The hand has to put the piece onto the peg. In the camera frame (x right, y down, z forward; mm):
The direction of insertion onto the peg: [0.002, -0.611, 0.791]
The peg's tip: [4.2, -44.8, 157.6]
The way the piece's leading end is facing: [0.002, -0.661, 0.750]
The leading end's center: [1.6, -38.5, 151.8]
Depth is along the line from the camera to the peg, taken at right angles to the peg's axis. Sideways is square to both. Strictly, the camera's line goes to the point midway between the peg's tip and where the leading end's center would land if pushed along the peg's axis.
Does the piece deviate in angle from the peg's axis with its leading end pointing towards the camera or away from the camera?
Towards
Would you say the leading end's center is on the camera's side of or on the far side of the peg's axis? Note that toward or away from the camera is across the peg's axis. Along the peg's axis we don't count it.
Far side
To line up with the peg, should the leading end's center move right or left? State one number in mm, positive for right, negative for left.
2.6
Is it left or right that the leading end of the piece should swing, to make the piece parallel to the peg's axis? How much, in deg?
0°
